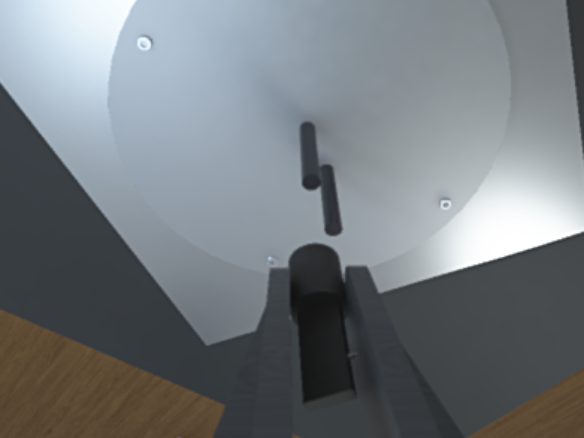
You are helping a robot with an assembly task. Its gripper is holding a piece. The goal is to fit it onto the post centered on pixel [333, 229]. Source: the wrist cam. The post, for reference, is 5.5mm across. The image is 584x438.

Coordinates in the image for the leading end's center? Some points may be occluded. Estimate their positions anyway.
(313, 262)
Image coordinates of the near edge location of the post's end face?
(332, 221)
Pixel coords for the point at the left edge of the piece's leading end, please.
(288, 265)
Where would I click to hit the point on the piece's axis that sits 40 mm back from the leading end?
(328, 388)
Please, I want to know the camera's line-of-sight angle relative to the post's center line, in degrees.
38.1°
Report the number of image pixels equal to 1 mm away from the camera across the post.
2.7
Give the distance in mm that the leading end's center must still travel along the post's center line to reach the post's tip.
11 mm
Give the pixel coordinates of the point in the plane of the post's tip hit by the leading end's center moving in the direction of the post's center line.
(312, 238)
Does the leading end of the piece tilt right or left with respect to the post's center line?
left
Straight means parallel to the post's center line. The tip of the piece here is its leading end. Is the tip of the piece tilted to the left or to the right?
The tip is tilted to the left.
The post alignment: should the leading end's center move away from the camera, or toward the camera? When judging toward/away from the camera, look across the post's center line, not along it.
toward
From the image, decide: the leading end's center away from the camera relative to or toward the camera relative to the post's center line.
away
